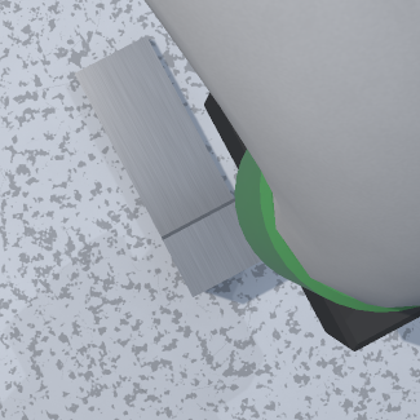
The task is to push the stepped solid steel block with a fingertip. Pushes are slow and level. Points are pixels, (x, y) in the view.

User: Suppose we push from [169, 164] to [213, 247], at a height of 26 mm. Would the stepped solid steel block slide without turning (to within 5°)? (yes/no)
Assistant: yes
